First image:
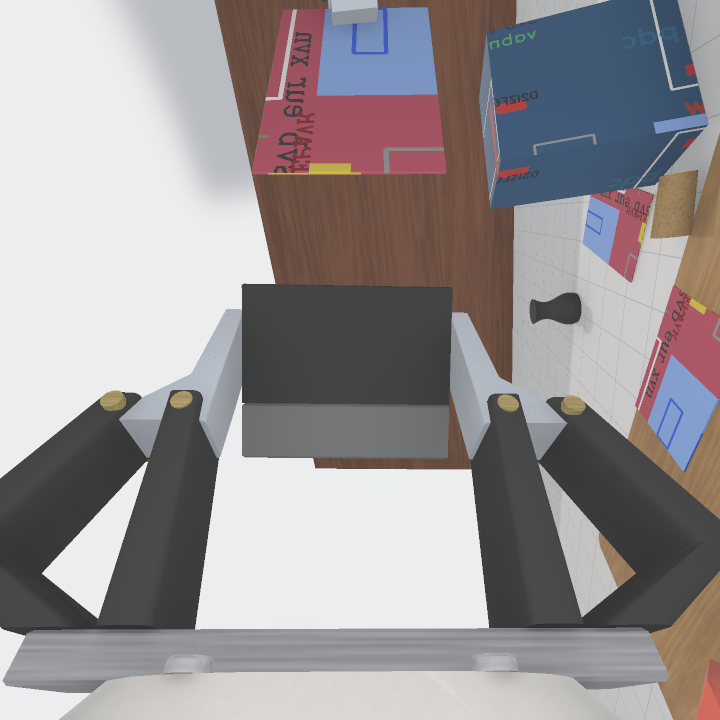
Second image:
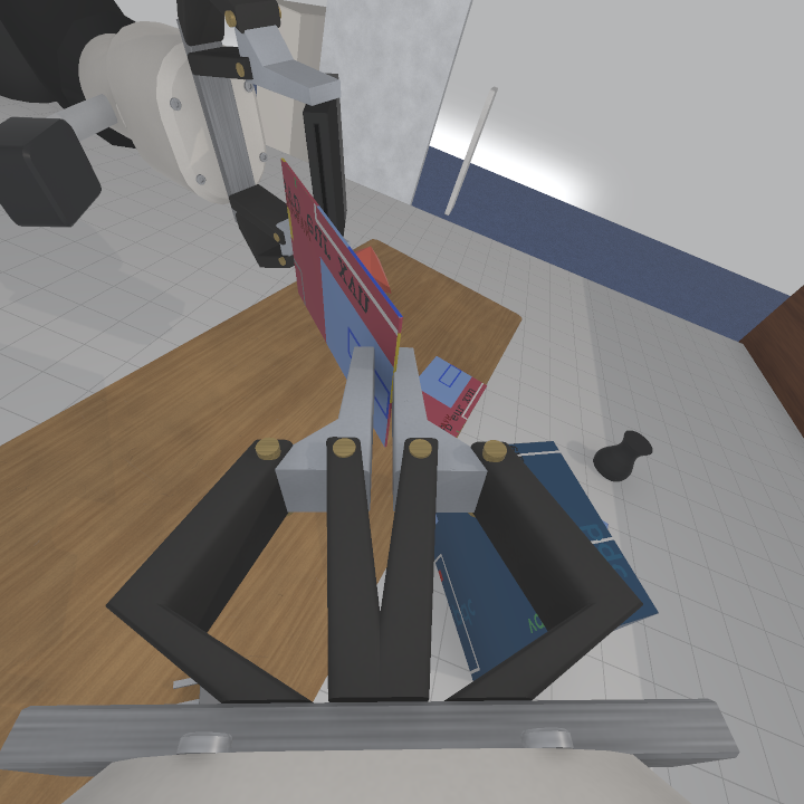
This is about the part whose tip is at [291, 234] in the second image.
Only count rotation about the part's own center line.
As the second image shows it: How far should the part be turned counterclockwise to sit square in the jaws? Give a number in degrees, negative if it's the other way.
+3.2
